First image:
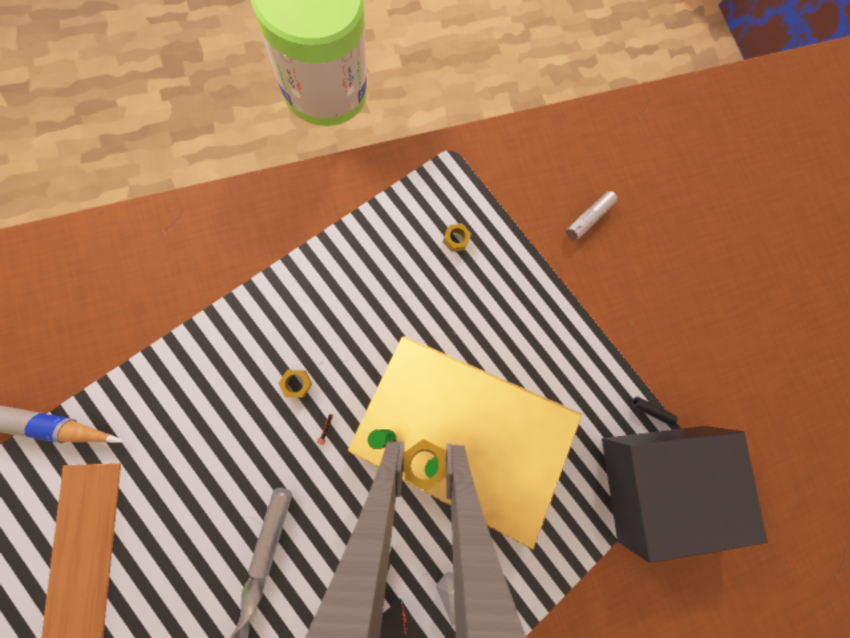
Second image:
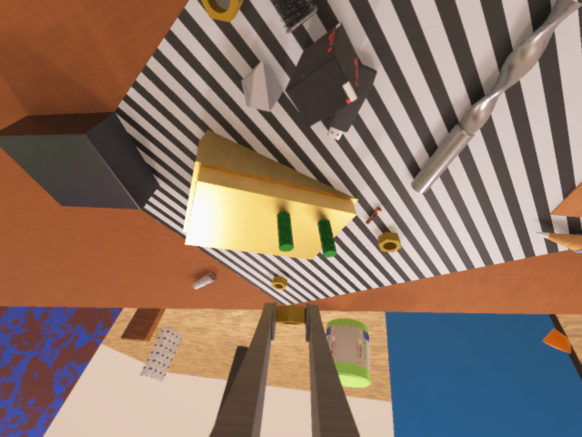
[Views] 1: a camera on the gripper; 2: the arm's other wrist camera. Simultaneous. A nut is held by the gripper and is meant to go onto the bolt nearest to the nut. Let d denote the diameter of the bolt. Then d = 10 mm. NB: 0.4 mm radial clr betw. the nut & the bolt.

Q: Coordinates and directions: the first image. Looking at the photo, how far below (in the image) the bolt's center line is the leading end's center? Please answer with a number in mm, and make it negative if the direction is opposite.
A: -5
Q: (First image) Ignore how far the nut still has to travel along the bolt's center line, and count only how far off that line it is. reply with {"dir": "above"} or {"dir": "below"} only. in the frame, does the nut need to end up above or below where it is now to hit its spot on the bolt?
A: {"dir": "below"}
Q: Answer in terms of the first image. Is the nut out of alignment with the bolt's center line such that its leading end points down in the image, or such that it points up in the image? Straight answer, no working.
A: Down
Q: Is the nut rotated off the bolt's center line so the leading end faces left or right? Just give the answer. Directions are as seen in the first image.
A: Left
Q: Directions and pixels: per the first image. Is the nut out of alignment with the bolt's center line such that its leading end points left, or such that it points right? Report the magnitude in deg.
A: Left, 8°
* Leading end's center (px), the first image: (424, 465)
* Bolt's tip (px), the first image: (434, 469)
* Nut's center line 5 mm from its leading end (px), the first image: (424, 464)
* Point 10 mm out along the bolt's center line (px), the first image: (431, 471)
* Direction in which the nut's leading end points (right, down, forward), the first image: [0.00, 0.42, 0.91]
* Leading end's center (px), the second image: (291, 307)
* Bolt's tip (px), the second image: (286, 248)
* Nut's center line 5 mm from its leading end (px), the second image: (290, 316)
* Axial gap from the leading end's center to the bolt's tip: 36 mm
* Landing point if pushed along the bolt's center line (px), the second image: (286, 252)
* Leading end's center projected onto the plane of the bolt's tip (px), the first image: (434, 458)
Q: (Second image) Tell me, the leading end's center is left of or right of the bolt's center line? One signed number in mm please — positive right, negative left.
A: 0
